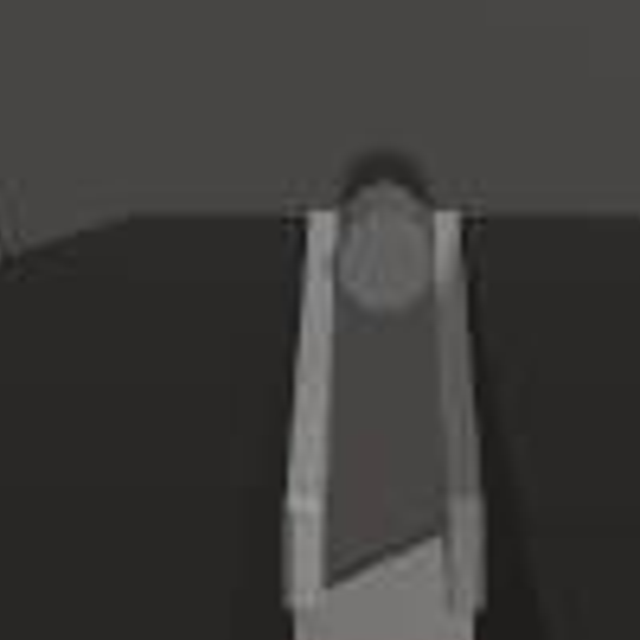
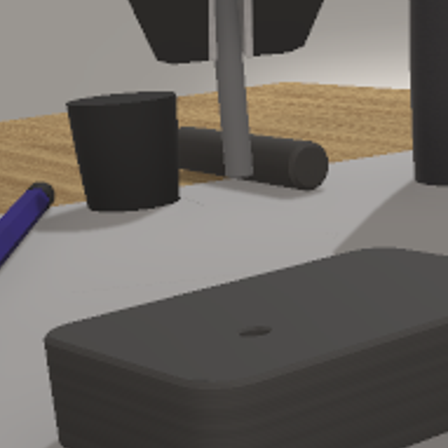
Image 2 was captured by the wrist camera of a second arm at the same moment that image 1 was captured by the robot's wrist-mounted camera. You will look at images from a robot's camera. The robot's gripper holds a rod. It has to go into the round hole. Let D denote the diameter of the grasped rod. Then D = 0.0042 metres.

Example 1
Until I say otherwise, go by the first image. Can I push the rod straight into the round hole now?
Yes. It's lined up and straight, so guide it straight in.
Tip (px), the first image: [383, 223]
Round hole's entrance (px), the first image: [383, 196]
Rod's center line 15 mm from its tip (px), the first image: [383, 245]
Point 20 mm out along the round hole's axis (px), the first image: [383, 217]
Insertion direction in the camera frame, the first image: [0.00, 0.02, 1.00]
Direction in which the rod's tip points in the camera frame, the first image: [0.00, 0.02, 1.00]
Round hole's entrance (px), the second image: [254, 331]
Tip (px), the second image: [239, 176]
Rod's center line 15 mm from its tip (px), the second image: [230, 73]
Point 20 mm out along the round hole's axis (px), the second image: [242, 204]
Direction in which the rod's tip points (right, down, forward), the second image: [0.08, 0.92, 0.37]
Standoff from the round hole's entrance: 24.3 mm
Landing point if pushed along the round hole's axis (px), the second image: [254, 331]
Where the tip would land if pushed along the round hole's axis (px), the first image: [383, 198]
